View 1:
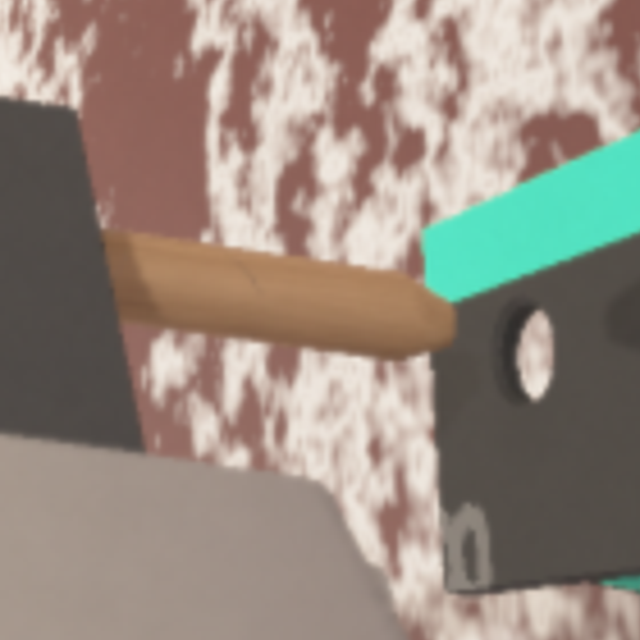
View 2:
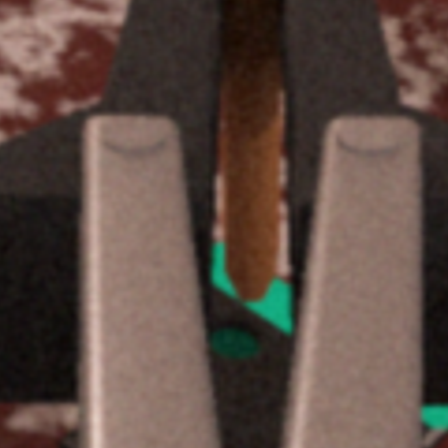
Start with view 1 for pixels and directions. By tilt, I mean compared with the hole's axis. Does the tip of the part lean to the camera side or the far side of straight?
It leans to the camera side, by 8.8°.
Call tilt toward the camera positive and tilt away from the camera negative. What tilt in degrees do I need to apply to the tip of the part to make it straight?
-8.8°
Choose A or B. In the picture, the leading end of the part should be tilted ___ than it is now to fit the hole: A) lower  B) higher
A
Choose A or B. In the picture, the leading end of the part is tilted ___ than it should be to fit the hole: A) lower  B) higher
B
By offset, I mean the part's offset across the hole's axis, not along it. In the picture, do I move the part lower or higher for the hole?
Move it lower in the picture.
